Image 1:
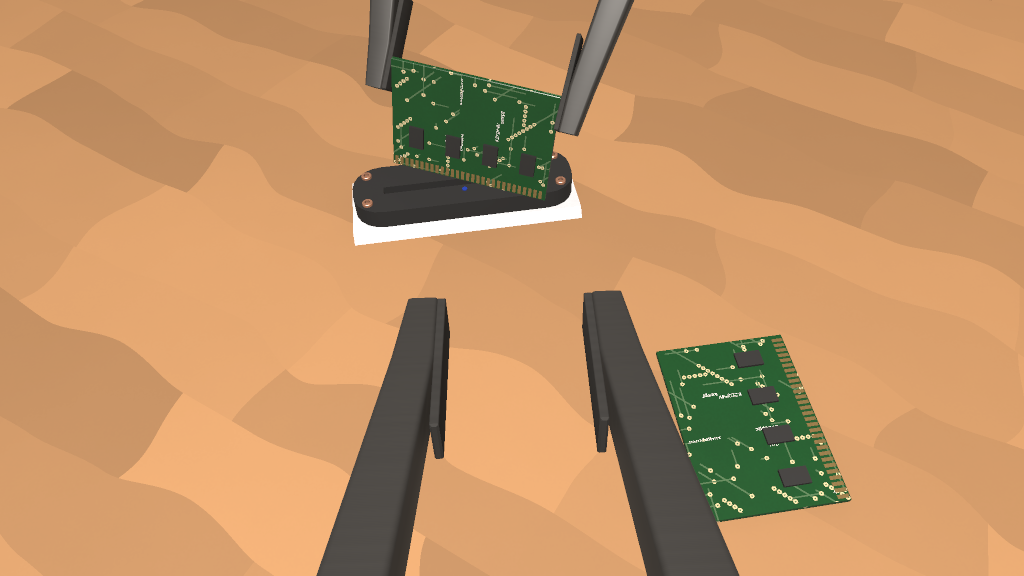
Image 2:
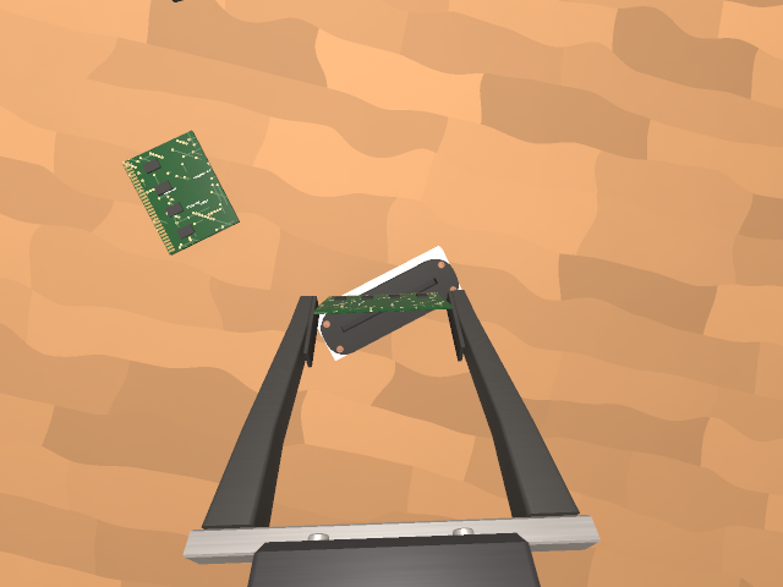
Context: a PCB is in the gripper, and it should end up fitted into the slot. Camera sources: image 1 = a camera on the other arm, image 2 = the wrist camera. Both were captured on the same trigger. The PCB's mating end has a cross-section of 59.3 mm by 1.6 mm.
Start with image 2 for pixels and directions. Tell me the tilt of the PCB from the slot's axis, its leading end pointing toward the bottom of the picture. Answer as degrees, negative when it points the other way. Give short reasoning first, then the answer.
Leading end at (382, 295)
30 mm back along its center line: (382, 304)
If it were straight, that would be at (389, 301)
The difference has a component of 3.2 px toward the bottom of the picture
At about 2.12 px/mm, that's 3.2 / 2.12 = 1.5 mm
Its back end leans asin(1.5 / 30) = 3° that way, so its leading end points toward the top of the picture
=> -3

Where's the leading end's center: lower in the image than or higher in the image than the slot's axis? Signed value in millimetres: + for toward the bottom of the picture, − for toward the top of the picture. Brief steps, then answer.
Leading end at (382, 295), slot at (389, 305)
Gap along the axis ≈ 6.2 mm
Pushed straight in, it lands at (381, 294)
Its miss has a component of 10.4 px toward the top of the picture
Scale that way ≈ 1.73 px/mm
Offset = 10.4 / 1.73 = 6.0 mm
=> -6.0

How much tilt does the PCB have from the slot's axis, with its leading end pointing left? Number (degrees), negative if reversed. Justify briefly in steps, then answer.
Leading end at (382, 295)
30 mm back along its center line: (382, 304)
If it were straight, that would be at (389, 301)
The difference has a component of 6.7 px left
At about 2.12 px/mm, that's 6.7 / 2.12 = 3.2 mm
Its back end leans asin(3.2 / 30) = 6° that way, so its leading end points right
=> -6

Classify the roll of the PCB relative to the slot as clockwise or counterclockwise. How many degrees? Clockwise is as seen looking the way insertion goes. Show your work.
Across its leading end, its midline runs from (330, 297) to (434, 293)
Matched to the slot, that would run from (336, 318) to (429, 272)
So it's rolled about 25° clockwise
=> Clockwise, 25°
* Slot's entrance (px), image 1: (463, 181)
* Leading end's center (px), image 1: (468, 180)
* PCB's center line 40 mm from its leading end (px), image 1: (474, 86)
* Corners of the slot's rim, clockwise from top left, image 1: (383, 187), (540, 169), (542, 175), (383, 193)
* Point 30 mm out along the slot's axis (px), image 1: (457, 115)
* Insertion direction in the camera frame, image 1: [0.02, 0.68, 0.73]
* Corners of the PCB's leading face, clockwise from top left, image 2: (330, 296), (434, 292), (434, 295), (330, 299)
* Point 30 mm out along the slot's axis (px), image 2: (397, 312)
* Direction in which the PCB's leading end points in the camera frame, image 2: [0.00, -0.13, 0.99]
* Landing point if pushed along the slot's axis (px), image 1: (470, 193)
